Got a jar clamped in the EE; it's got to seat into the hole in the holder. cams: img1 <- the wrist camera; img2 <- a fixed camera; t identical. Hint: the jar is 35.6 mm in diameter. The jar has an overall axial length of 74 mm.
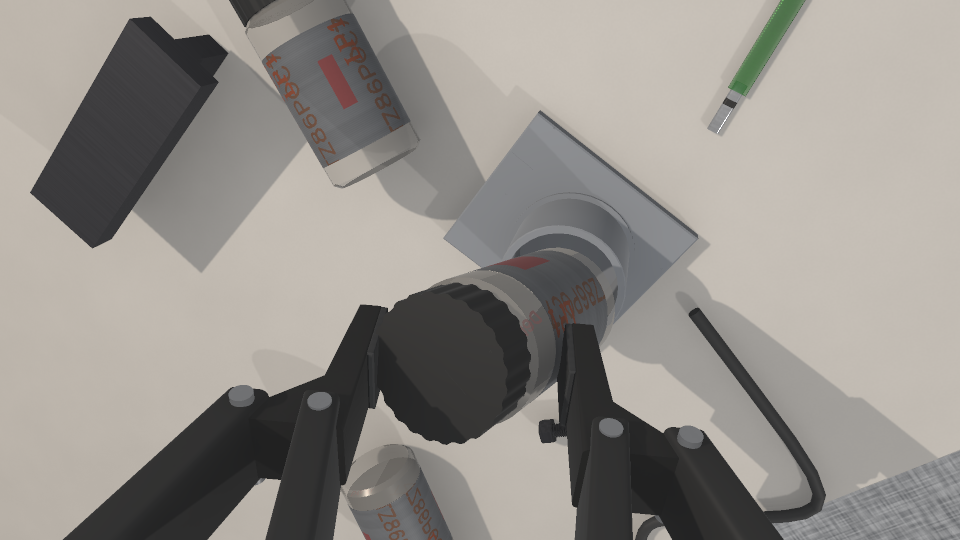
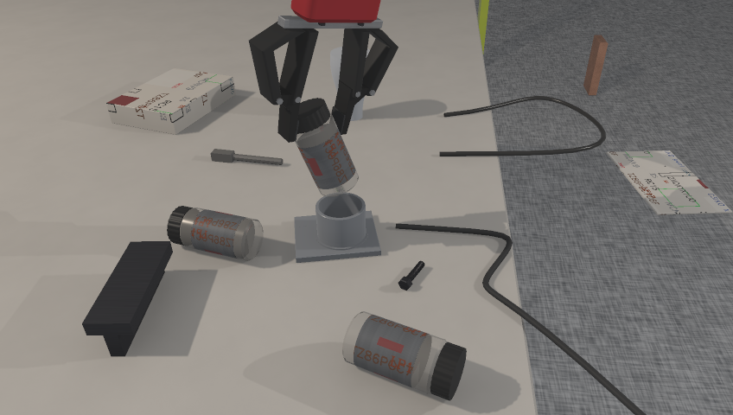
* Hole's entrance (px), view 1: (560, 286)
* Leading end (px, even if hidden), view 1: (560, 303)
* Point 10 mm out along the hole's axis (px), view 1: (556, 299)
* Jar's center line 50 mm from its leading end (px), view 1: (487, 342)
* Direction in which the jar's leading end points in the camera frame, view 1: [0.46, -0.14, 0.87]
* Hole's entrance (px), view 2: (340, 205)
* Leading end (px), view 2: (339, 185)
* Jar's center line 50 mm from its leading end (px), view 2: (316, 135)
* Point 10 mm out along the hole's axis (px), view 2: (340, 195)
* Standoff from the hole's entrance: 18.0 mm
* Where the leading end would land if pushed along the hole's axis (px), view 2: (340, 203)
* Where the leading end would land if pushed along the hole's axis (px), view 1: (567, 280)

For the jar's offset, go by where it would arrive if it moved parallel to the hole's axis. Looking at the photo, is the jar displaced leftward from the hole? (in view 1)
No

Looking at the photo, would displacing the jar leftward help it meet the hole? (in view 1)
Yes

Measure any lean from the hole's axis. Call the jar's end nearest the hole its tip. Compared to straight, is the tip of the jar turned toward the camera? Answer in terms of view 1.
No

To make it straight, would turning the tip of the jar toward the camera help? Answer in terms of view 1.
Yes

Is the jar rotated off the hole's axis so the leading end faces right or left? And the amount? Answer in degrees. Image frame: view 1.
Right, 17°

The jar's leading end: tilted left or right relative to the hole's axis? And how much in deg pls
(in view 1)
Right, 17°

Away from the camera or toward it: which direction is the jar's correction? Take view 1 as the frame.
Away from the camera.

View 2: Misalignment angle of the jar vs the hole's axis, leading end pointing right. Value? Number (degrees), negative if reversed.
19
